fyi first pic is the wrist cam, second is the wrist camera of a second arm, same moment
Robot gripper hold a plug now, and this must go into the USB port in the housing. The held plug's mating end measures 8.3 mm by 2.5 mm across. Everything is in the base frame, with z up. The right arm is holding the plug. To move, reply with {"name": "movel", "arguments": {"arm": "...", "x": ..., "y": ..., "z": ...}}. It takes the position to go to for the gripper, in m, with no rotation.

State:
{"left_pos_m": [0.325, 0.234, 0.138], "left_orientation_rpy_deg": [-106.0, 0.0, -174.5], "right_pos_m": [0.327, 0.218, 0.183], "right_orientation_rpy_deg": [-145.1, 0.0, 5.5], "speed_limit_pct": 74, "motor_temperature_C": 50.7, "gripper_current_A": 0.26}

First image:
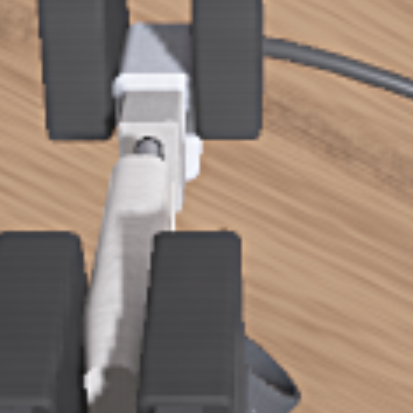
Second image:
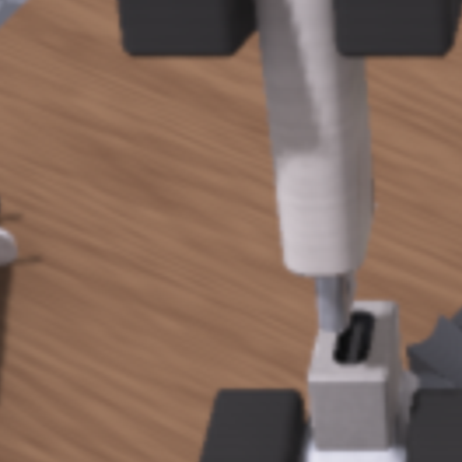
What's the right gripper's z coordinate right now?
0.183
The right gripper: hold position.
{"name": "movel", "arguments": {"arm": "right", "x": 0.327, "y": 0.218, "z": 0.183}}
